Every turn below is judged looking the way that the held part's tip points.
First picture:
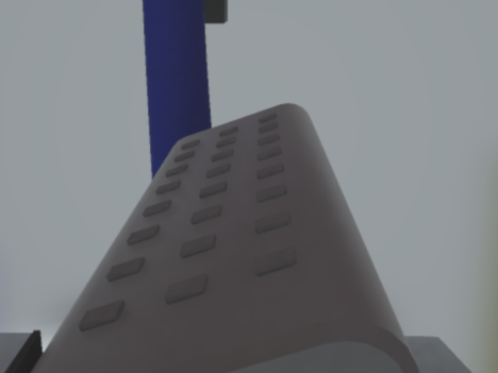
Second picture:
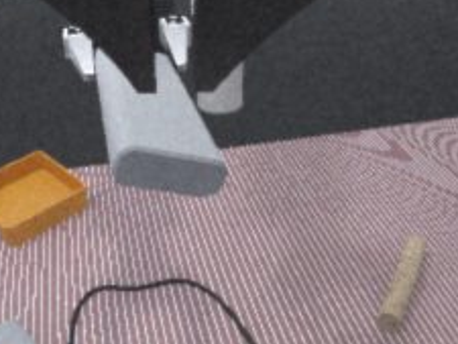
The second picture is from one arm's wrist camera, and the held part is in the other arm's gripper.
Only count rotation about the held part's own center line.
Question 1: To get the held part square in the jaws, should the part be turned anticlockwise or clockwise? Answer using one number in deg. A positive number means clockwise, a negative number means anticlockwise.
+19.8
